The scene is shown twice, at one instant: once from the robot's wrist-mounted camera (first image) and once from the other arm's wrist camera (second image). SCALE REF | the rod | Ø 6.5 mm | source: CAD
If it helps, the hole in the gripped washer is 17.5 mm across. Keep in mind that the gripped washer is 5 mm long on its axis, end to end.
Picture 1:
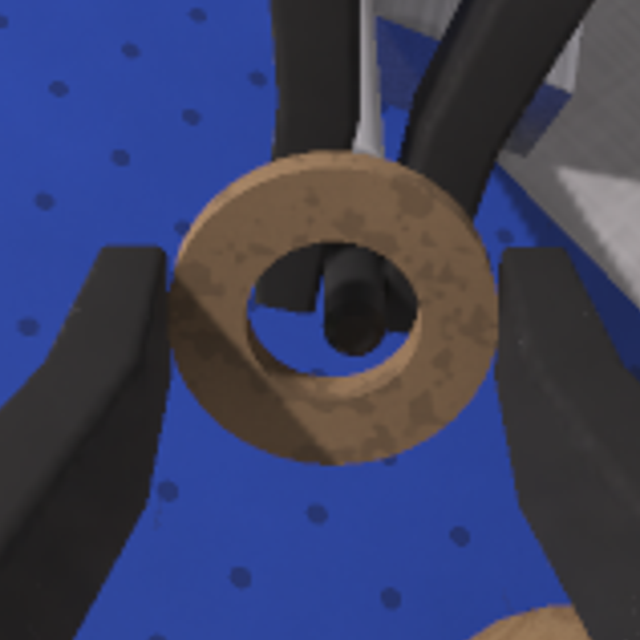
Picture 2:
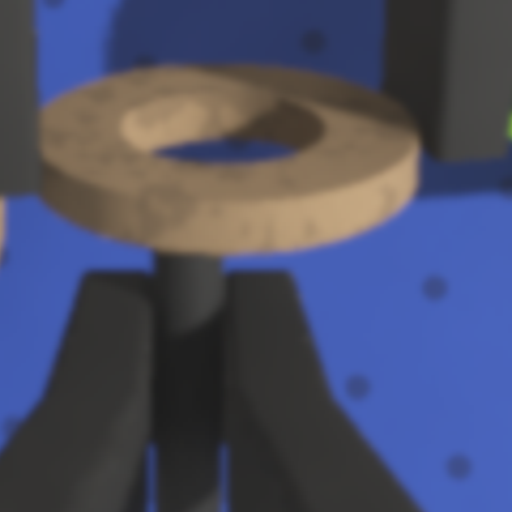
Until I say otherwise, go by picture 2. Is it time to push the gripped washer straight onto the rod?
Yes. It's lined up and straight, so slide it straight on.

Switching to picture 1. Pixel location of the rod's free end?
(354, 333)

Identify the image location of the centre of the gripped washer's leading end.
(332, 301)

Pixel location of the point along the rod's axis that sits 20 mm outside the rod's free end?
(357, 436)

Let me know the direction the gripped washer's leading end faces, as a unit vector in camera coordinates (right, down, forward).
[0.01, -0.36, 0.93]

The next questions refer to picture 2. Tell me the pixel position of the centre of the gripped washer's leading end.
(223, 175)

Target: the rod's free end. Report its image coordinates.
(187, 169)

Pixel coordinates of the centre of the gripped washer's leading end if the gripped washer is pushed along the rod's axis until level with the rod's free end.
(223, 184)

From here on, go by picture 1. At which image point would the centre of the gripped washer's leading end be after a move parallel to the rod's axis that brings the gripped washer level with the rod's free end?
(332, 297)

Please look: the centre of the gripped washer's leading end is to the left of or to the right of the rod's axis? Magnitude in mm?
Left, 2 mm

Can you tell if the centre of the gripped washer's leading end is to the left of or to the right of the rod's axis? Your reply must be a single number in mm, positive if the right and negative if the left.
-2
